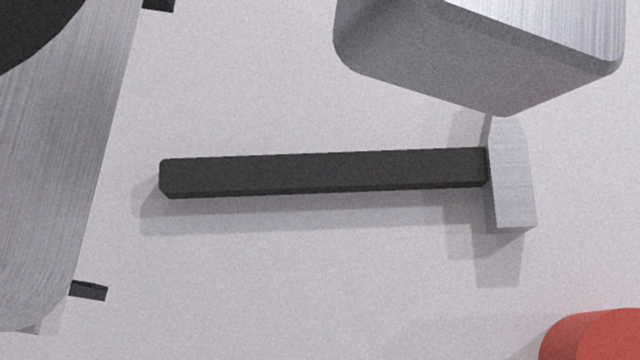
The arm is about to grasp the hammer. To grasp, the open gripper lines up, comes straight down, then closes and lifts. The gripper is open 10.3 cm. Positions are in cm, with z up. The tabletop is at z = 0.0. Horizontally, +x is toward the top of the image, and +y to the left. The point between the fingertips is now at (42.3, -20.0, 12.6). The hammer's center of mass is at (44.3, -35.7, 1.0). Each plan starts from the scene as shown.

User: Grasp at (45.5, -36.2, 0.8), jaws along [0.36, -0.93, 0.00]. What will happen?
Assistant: A finger hits the hammer on the way in.

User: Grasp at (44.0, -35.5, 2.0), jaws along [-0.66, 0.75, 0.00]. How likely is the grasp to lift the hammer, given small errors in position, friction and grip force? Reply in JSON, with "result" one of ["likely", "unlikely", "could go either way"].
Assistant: {"result": "could go either way"}

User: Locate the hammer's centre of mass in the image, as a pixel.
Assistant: (482, 170)

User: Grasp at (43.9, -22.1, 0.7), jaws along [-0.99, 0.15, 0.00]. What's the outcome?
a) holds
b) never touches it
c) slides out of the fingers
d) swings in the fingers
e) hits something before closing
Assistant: d

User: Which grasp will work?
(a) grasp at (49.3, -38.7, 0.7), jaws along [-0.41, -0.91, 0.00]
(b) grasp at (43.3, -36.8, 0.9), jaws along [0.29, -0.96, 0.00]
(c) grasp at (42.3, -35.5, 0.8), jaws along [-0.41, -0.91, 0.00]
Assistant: (b)

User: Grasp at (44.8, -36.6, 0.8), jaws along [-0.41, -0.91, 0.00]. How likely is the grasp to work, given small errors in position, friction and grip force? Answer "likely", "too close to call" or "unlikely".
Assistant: likely

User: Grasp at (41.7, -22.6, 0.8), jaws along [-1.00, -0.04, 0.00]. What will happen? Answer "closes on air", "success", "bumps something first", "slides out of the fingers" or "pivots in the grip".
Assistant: pivots in the grip

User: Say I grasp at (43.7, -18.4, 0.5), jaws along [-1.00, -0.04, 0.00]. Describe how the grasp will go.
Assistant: It swings in the fingers, since they grip too far from its center of mass.

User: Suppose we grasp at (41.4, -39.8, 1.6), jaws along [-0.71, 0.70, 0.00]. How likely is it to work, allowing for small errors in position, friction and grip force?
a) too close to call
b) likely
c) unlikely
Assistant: c
